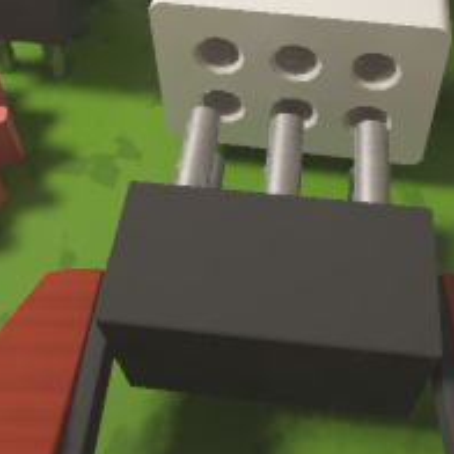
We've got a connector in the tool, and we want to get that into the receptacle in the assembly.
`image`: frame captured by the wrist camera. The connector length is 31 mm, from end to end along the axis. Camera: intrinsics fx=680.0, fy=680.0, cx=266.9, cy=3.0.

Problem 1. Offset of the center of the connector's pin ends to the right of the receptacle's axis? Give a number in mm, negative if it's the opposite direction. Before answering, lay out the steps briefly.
Leading end at x=287, y=145, receptacle at x=294, y=89
Gap along the axis ≈ 9.6 mm
Pushed straight in, it lands at x=294, y=97
Its miss has a component of 1.2 px right
Scale that way ≈ 6.28 px/mm
Offset = 1.2 / 6.28 = 0.2 mm
Final answer: 0.2

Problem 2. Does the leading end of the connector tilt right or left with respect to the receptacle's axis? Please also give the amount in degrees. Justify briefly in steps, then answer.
Leading end at x=287, y=145
30 mm back along its center line: x=266, y=361
If it were straight, that would be at x=257, y=352
The difference has a component of 10.3 px right
At about 8.47 px/mm, that's 10.3 / 8.47 = 1.2 mm
Its tail end leans asin(1.2 / 30) = 2° that way, so its leading end points left
Final answer: 2° left

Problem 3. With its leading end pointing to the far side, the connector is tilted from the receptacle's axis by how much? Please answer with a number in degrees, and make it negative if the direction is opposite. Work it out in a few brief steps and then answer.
If it were straight, the connector would be seen about 53° from end-on
It's seen about 58° from end-on
Its tail end leans 58 - 53 = 5° to the far side, so its leading end points to the near side
Final answer: -5

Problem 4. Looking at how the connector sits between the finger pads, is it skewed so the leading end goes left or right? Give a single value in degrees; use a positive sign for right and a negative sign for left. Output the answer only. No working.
5

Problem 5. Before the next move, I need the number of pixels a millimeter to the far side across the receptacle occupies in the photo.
4.2

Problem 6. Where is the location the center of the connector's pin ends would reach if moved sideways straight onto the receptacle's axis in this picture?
x=287, y=138
